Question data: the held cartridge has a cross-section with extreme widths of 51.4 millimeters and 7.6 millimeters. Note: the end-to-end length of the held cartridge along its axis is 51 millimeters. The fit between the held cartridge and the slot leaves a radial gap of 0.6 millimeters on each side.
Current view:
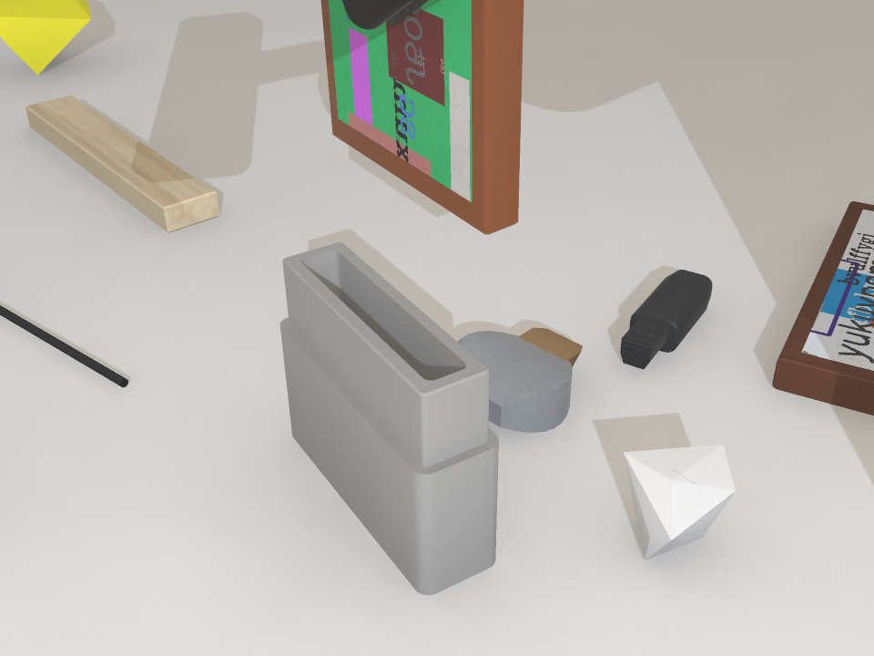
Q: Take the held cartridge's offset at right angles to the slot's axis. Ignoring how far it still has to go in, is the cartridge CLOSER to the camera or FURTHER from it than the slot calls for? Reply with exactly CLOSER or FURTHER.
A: FURTHER
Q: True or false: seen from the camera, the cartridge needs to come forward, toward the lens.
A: True
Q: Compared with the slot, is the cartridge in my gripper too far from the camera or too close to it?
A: It's too far from the camera.
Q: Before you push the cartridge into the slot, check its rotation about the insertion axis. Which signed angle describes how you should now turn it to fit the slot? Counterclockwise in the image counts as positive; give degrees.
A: -3.3°
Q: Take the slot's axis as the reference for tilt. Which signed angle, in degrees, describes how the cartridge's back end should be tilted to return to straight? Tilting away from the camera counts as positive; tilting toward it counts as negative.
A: +2.2°
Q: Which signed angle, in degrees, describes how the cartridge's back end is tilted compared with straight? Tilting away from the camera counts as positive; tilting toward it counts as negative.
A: -2.2°
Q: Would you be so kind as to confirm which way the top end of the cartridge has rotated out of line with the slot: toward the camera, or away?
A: Toward
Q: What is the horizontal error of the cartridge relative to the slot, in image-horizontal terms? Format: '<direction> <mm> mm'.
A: right 8.7 mm
